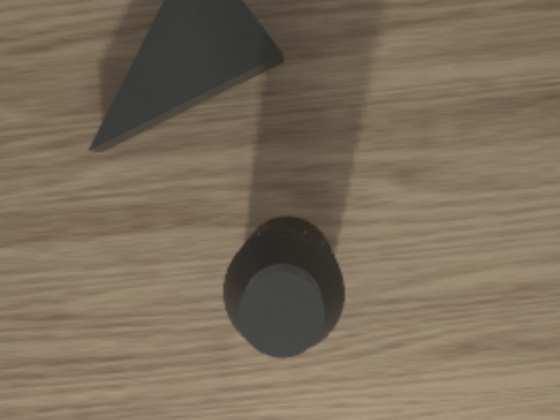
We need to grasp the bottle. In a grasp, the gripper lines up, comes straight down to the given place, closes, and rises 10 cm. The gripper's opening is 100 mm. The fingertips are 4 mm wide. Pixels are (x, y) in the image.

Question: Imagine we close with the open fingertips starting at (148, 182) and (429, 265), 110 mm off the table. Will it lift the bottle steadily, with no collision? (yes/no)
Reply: no
